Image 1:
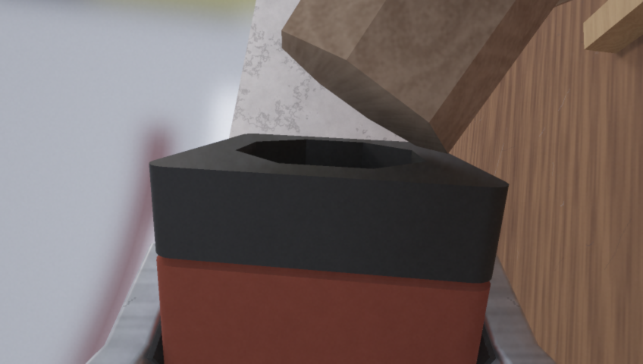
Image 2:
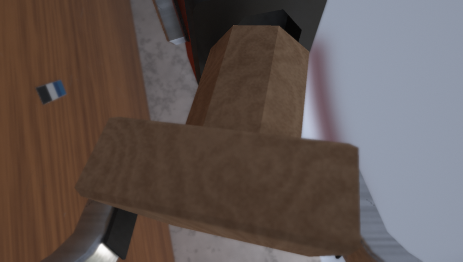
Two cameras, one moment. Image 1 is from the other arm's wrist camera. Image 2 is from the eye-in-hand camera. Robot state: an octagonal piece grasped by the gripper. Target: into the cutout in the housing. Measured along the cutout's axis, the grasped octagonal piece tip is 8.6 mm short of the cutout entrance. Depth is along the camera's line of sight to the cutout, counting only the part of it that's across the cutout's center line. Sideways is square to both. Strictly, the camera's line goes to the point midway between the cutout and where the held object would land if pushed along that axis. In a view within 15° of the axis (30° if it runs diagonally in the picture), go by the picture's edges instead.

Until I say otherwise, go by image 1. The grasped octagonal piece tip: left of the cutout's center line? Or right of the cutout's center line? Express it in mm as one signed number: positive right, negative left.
4.1

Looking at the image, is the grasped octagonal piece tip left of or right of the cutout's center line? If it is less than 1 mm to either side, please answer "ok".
Right

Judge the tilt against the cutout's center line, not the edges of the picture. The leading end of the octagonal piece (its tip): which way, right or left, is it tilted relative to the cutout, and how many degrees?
Left, 31°

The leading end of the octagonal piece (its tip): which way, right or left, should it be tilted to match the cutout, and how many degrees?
Right, 31°

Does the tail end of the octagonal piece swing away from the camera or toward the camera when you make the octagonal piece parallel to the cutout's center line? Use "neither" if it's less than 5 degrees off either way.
Toward

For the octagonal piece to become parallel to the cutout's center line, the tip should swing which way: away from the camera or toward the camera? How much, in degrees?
Away, 9 degrees

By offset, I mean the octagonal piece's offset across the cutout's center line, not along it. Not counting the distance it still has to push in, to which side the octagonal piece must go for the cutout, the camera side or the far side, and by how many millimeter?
To the far side, 3.8 mm.

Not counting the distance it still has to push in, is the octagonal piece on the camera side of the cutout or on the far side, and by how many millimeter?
On the camera side, 3.8 mm.
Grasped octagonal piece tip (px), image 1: [360, 98]
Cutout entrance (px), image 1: [331, 150]
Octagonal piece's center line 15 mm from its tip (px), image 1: [419, 10]
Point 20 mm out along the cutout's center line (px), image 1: [338, 20]
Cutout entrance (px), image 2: [259, 54]
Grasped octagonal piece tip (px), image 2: [258, 64]
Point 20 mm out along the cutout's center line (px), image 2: [285, 96]
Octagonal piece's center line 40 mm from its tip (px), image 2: [231, 196]
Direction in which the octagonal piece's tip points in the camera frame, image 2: [0.21, -0.88, 0.43]
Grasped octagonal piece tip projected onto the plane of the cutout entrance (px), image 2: [248, 47]
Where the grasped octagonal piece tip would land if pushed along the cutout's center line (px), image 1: [356, 155]
